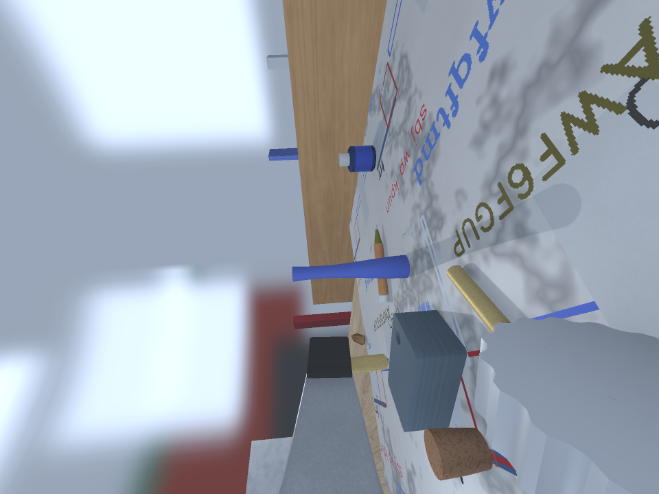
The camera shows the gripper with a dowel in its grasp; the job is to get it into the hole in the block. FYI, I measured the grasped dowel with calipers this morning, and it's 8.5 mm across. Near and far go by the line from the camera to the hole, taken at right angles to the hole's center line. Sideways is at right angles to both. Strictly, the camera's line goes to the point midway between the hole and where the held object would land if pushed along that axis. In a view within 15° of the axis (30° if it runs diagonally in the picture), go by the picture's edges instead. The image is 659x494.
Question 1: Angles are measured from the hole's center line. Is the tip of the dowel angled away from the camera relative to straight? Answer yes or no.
yes
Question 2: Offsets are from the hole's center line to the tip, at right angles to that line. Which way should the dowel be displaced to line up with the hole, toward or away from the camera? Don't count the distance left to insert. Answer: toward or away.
away
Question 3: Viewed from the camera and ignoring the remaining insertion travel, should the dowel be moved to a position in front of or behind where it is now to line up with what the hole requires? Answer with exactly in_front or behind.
behind
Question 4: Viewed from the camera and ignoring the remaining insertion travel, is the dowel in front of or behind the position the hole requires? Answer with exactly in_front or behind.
in_front
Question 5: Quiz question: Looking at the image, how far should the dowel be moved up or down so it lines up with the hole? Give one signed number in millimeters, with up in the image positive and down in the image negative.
+12.9 mm
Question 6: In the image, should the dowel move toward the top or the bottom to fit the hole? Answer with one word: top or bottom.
top
